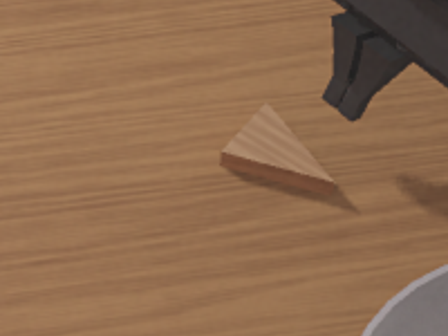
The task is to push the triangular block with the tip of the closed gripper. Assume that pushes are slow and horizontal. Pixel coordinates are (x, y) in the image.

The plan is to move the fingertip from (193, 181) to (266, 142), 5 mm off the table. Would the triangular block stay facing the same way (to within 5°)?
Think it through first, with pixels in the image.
In the image, it goes mostly right.
The center of mass is at (272, 152).
The push's line passes above the center of mass.
Pushing right, above the center of mass, turns it clockwise.
Answer: No.
